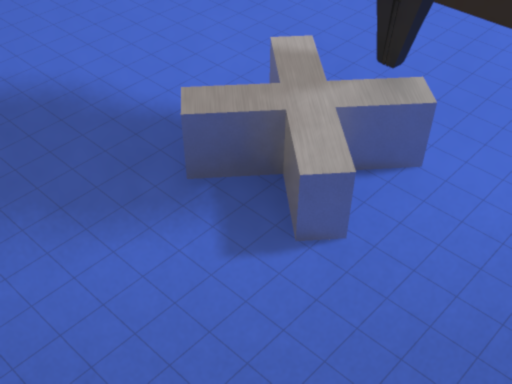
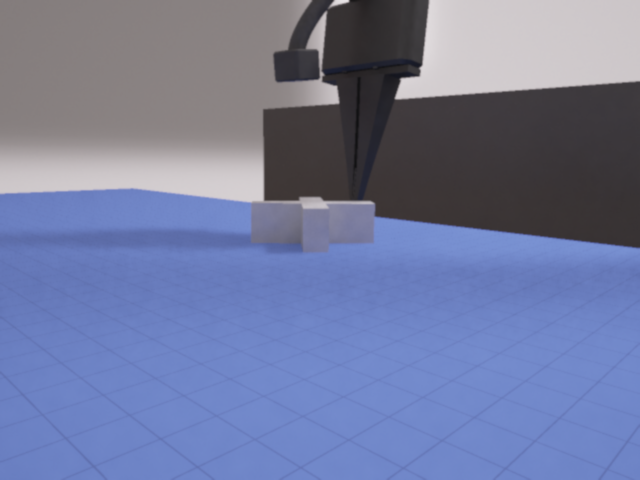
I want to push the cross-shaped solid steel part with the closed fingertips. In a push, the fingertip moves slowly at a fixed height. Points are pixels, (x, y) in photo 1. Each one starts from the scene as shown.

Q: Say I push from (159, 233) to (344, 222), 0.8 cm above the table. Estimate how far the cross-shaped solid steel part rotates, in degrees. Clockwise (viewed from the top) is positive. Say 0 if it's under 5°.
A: -23

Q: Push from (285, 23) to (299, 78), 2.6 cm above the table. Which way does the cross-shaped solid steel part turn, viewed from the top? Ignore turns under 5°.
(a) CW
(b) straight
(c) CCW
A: b

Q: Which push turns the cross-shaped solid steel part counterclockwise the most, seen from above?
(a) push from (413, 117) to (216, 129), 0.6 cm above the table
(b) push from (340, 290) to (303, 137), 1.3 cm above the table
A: (a)

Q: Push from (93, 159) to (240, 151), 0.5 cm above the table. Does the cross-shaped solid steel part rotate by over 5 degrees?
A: No.

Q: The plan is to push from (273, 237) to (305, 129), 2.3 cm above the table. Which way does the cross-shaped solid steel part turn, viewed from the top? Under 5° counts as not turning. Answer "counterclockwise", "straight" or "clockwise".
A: counterclockwise

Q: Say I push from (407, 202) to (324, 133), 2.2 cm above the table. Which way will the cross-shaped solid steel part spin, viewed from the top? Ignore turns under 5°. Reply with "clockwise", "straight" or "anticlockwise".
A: clockwise

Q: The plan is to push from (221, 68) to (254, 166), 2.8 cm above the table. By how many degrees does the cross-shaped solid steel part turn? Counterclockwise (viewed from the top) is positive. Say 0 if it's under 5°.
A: 51

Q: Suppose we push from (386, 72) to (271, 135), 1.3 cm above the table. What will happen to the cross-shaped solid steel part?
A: It slides, and turns counterclockwise by about 25° (seen from above).

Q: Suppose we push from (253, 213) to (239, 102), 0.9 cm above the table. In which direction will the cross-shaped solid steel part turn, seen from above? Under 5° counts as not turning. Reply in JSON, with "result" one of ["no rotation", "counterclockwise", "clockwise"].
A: {"result": "clockwise"}

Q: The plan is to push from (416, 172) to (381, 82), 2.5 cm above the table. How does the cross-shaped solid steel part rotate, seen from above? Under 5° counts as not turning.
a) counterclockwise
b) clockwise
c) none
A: a

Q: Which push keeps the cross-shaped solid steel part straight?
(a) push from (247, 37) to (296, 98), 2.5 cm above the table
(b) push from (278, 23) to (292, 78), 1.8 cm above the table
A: (b)
